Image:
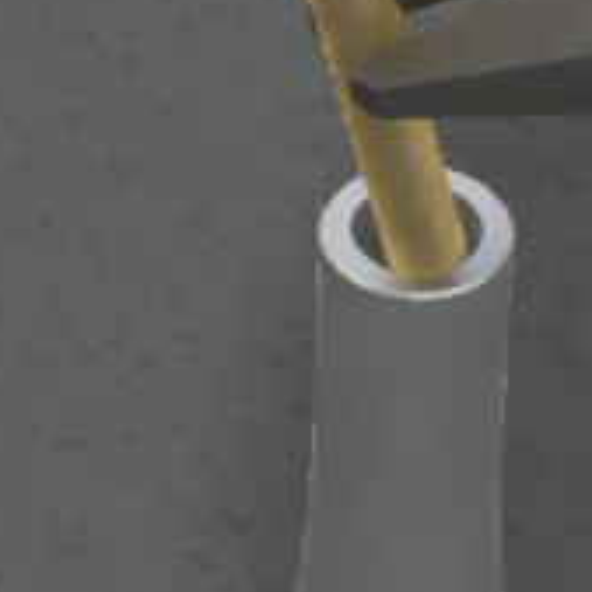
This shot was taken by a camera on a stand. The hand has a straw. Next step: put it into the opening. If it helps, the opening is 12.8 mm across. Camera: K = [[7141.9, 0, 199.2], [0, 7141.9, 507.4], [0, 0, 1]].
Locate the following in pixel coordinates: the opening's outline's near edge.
(414, 274)

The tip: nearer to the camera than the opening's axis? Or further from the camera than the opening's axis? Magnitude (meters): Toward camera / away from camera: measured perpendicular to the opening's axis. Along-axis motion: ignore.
nearer, 0.0044 m

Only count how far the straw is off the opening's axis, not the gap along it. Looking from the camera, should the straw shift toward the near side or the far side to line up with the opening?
Far side

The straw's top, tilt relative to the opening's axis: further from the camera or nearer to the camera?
nearer

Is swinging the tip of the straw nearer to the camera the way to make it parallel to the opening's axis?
yes

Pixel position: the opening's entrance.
(416, 228)

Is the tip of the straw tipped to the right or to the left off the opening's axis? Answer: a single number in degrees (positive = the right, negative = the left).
13

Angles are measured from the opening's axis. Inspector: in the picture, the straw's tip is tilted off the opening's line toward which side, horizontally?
Right

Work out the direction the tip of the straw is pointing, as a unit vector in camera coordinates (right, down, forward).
[0.22, 0.63, 0.75]

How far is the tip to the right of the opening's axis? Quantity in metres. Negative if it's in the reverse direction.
0.0010

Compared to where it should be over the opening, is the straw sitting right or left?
right

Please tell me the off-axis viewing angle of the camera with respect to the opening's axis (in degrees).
47°

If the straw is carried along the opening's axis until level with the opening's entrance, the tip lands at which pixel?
(426, 260)

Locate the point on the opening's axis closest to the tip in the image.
(417, 218)

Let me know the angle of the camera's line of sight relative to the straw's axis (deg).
43°

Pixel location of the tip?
(426, 250)

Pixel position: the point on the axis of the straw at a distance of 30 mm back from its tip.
(364, 36)

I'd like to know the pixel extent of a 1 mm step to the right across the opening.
10.5
